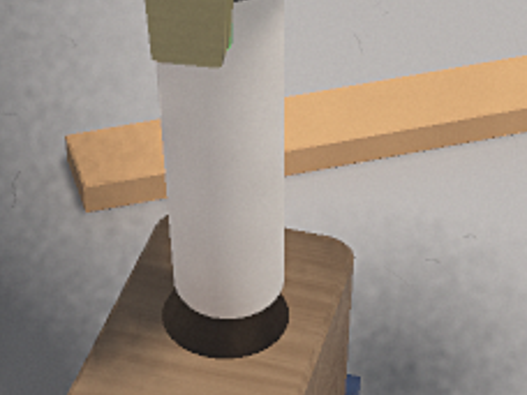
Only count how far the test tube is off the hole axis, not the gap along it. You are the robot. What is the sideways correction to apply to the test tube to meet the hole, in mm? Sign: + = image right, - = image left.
-0.7 mm
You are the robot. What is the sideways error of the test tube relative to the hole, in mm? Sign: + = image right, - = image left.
+0.7 mm
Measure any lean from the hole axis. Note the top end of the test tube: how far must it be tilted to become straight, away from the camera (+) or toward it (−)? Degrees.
7°
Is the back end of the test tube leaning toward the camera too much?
Yes
